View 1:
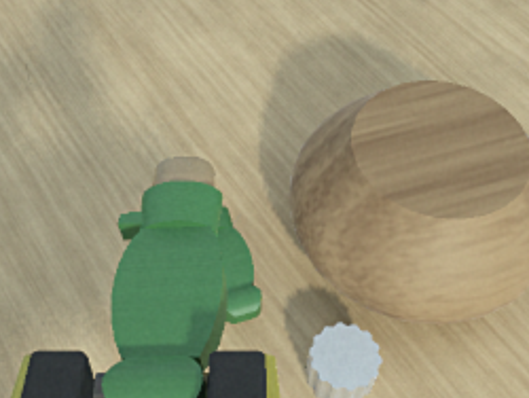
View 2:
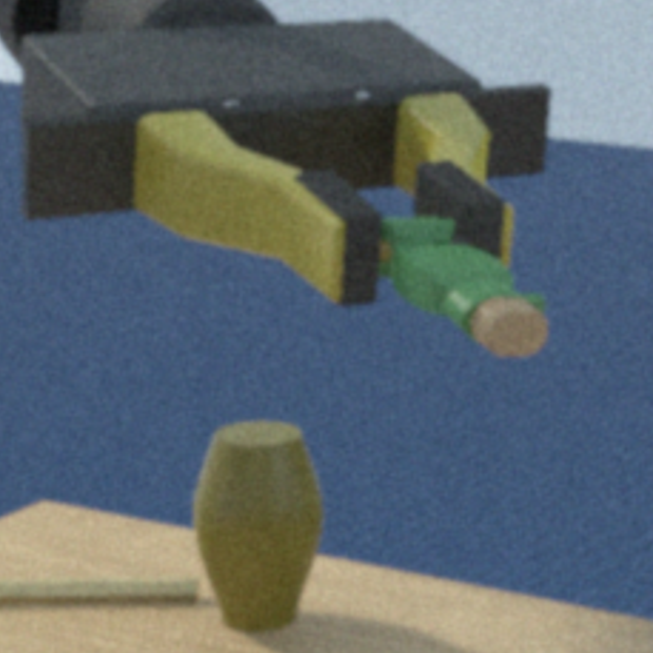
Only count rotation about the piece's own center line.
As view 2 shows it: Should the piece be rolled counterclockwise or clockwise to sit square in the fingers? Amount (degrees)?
6° counterclockwise
